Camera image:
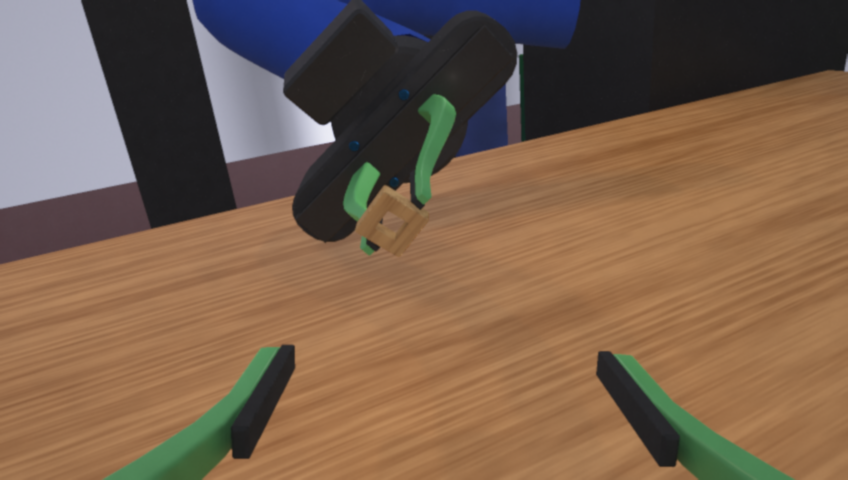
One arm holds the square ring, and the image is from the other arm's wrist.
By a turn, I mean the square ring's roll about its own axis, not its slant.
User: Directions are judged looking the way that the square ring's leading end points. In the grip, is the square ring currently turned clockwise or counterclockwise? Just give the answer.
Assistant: Clockwise
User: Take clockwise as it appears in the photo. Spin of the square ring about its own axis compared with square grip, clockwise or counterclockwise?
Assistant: Counterclockwise
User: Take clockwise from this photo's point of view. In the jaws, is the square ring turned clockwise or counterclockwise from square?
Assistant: Counterclockwise
